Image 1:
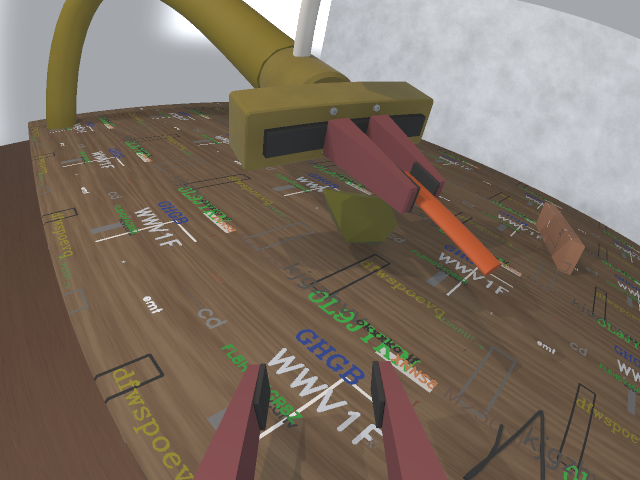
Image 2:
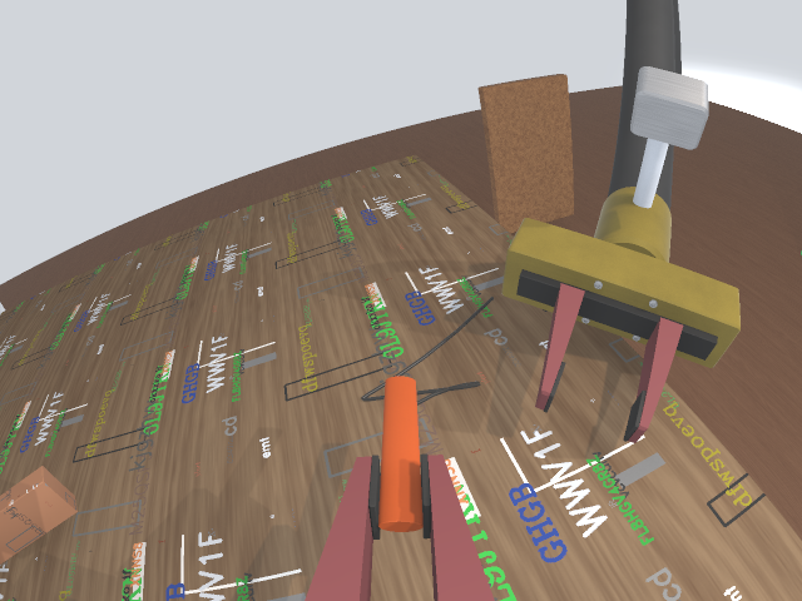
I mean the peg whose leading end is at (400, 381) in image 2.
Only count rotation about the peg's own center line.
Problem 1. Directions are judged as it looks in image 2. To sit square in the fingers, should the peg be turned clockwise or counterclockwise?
Counterclockwise

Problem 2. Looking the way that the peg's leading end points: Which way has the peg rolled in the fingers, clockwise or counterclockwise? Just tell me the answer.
Clockwise
